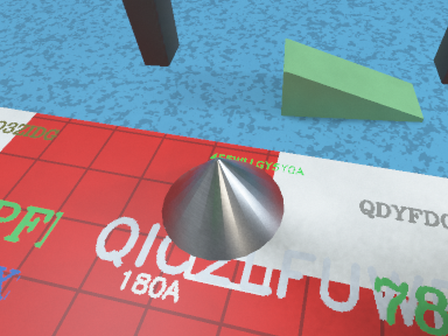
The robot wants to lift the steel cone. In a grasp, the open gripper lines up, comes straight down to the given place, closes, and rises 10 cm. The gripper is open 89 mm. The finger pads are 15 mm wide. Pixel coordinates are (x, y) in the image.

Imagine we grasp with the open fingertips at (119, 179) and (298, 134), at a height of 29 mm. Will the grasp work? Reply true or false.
false
